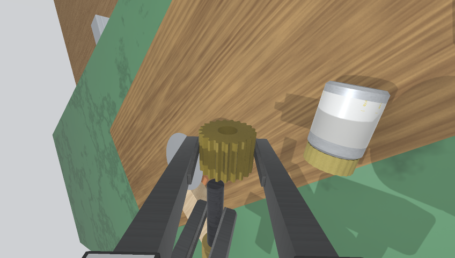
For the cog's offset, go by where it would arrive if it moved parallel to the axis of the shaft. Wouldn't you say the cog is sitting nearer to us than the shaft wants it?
No
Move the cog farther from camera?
No
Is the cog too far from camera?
Yes
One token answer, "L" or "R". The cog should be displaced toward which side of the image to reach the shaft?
L
